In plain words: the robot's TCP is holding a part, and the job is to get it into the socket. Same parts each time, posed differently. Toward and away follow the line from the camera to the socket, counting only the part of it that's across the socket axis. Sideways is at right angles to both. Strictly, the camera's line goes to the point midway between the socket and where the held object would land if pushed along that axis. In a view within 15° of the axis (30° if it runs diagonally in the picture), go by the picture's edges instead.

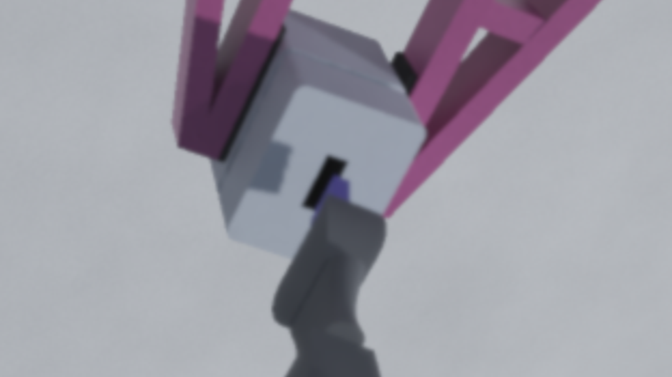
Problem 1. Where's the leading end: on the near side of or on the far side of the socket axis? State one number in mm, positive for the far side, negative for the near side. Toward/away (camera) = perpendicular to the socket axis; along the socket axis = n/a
-0.4
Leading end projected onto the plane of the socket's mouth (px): x=323, y=181

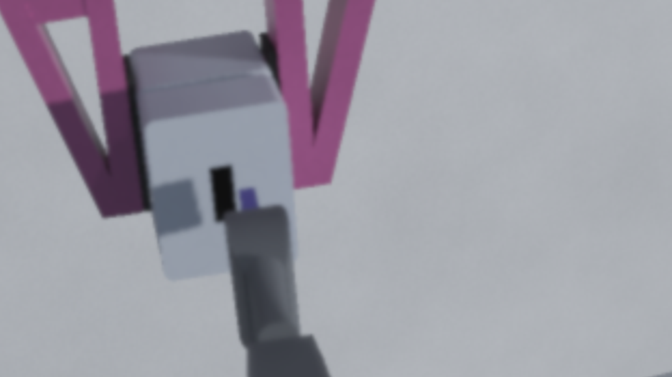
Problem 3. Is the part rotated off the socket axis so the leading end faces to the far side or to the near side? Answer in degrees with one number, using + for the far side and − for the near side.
-4
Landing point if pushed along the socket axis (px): x=243, y=192

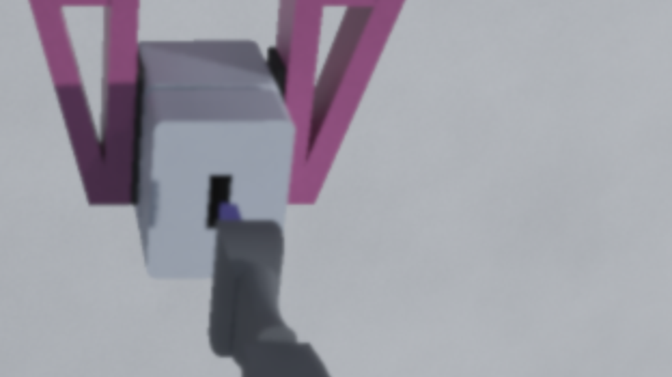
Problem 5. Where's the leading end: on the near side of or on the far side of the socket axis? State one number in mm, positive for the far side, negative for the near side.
-0.2
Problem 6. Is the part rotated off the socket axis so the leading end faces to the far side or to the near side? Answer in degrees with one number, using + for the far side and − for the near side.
0
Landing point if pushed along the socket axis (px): x=218, y=200

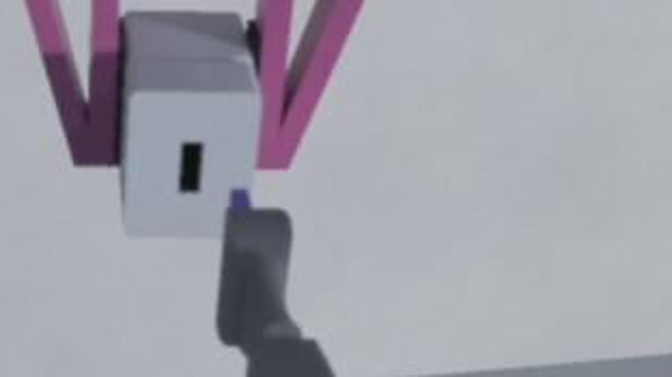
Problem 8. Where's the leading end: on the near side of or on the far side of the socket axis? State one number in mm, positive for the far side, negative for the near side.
-3.1
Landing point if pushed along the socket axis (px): x=221, y=135

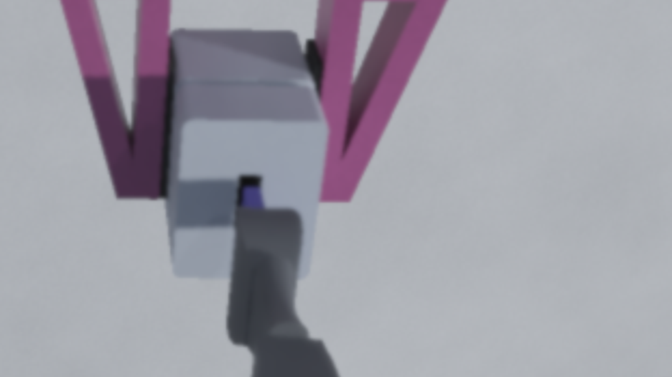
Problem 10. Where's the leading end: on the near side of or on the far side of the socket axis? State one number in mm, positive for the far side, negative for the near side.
0.0
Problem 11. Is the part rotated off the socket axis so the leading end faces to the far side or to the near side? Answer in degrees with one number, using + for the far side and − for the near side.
0
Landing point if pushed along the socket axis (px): x=247, y=202
